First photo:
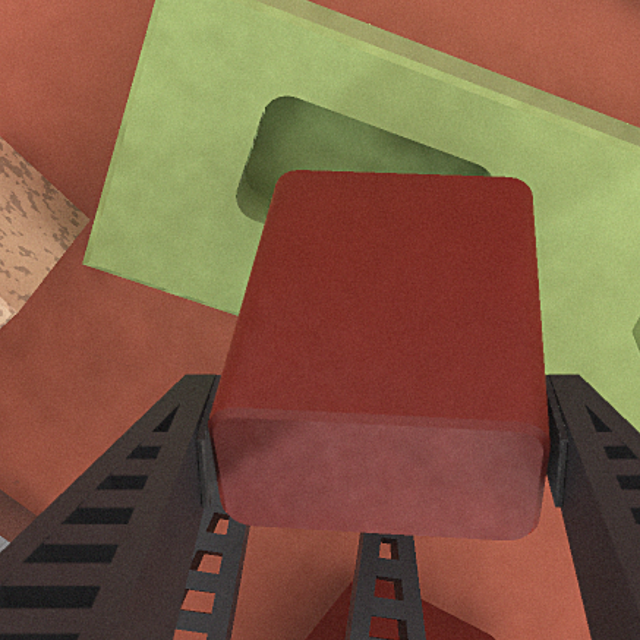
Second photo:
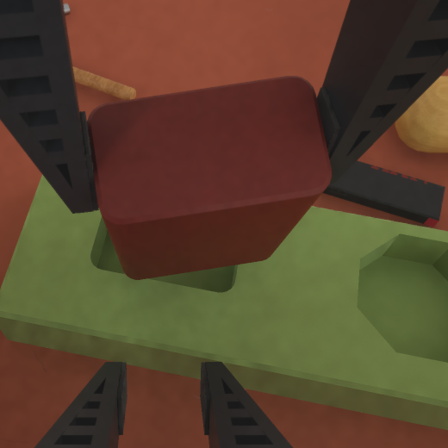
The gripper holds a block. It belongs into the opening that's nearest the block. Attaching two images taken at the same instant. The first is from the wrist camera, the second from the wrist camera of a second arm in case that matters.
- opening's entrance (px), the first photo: (364, 192)
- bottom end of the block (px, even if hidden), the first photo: (403, 228)
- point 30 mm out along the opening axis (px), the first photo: (362, 248)
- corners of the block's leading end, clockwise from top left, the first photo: (279, 170), (529, 179), (518, 281), (288, 272)
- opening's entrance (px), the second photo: (167, 245)
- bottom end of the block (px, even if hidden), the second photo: (193, 230)
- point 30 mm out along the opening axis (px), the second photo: (171, 191)
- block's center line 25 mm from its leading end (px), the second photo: (198, 204)
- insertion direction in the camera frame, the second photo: [-0.03, 0.41, 0.91]
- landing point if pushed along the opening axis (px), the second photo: (191, 250)
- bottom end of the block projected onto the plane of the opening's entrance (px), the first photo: (402, 206)

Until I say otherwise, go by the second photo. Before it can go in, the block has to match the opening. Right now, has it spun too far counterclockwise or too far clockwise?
counterclockwise

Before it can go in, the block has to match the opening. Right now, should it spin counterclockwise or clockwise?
clockwise

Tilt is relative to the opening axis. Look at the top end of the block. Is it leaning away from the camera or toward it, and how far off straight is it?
Toward the camera, 16 degrees

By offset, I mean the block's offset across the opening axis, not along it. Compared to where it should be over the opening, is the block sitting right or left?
right

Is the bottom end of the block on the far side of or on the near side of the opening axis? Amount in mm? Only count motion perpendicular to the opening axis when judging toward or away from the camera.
near side, 0.9 mm

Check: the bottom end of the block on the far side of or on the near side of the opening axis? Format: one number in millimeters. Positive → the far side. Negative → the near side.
-0.9

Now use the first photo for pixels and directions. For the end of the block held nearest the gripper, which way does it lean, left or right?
left

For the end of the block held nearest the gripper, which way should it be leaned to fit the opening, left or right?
right
